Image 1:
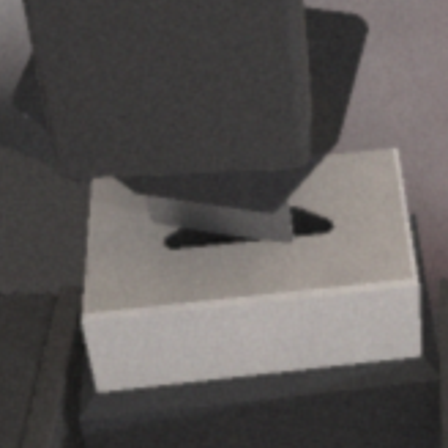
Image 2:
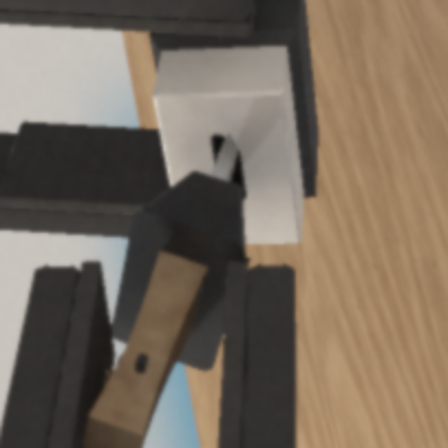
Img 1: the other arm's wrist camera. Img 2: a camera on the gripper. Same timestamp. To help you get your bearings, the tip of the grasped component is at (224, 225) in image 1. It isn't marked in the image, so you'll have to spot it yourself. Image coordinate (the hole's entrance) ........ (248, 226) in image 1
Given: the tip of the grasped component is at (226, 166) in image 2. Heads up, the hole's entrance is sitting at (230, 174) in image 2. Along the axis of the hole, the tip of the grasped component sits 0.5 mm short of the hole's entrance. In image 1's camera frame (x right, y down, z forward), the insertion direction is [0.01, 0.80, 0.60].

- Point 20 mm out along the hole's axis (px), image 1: (224, 27)
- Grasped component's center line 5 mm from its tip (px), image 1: (217, 188)
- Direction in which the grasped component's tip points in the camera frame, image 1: [0.00, 0.67, 0.74]
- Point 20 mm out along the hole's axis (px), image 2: (214, 305)
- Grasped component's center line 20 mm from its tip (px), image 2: (175, 293)
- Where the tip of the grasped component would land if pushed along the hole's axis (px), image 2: (227, 163)
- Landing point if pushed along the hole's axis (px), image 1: (225, 229)
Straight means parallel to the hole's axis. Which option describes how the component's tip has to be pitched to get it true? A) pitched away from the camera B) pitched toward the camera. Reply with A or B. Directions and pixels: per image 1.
B
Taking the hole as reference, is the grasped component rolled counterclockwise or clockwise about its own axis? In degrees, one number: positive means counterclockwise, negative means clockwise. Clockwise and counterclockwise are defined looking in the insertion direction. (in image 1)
-17
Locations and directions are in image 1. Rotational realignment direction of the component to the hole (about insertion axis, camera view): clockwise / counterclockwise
counterclockwise
